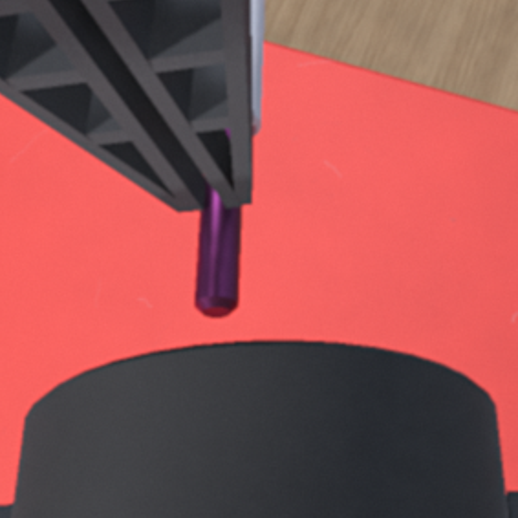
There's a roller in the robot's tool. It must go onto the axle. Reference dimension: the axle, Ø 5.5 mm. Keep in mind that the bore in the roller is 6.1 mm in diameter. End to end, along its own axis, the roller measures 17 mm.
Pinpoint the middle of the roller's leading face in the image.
(264, 423)
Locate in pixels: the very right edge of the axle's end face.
(230, 312)
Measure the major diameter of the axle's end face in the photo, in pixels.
29 px
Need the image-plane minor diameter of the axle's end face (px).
11 px
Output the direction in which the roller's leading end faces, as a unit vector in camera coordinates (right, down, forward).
[-0.05, -0.79, 0.61]
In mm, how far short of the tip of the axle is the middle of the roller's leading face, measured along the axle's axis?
13 mm
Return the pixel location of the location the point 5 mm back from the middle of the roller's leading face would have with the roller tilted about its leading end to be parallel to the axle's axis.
(263, 468)
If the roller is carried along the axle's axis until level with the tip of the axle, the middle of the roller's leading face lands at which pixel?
(266, 316)
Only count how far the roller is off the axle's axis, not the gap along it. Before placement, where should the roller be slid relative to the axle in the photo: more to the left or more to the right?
It should be slid more to the left.
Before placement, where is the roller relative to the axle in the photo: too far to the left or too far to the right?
It's too far to the right.
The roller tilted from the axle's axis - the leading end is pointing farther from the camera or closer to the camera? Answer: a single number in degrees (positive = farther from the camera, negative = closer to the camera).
0
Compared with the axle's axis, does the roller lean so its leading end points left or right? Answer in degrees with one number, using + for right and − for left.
-1
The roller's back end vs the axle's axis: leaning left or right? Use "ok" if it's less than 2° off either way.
ok
